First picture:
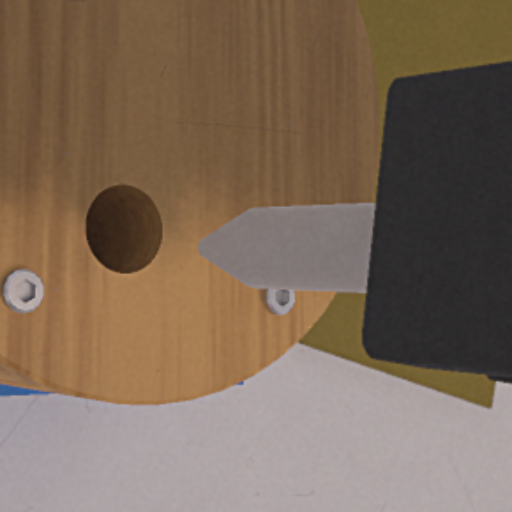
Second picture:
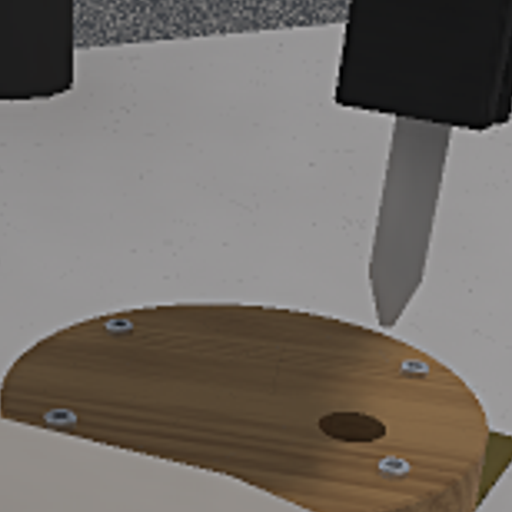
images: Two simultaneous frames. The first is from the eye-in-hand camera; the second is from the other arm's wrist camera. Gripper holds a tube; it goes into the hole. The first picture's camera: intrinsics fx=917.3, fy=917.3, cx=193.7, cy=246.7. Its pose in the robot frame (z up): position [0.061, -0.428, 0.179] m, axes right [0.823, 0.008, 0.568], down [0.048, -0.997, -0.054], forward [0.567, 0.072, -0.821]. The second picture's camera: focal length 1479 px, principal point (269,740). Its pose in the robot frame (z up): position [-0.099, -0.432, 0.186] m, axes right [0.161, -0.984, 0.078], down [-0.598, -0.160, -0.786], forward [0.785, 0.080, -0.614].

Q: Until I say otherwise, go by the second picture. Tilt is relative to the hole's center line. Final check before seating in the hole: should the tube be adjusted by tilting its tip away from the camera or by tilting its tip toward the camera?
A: It should be adjusted by tilting its tip 11° away from the camera.

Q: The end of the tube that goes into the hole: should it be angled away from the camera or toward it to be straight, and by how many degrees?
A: Away from the camera, 11°

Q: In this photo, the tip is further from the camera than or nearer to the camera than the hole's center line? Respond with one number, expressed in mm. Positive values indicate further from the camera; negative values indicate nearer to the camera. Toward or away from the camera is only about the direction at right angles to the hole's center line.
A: -1

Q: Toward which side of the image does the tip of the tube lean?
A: Left

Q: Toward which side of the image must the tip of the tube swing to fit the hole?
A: Right

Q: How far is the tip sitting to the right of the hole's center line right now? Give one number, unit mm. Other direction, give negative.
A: 3

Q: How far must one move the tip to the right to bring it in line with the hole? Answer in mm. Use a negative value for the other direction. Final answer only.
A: -3
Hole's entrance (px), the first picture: (125,229)
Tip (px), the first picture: (204,247)
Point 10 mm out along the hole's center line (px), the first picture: (169,222)
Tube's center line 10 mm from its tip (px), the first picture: (278,247)
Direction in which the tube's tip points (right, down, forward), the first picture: [-0.72, 0.00, 0.70]
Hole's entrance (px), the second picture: (352,427)
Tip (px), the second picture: (386,325)
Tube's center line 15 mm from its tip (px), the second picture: (405,223)
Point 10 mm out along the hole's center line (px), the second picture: (359,367)
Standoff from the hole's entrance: 17 mm
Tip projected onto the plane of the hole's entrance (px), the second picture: (372,430)
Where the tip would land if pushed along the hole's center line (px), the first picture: (122,255)

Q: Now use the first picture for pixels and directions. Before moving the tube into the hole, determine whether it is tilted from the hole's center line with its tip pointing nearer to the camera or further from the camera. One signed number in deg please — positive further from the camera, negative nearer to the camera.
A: -11

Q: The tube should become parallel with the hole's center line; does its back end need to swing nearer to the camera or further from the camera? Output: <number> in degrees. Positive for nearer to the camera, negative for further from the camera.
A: 11
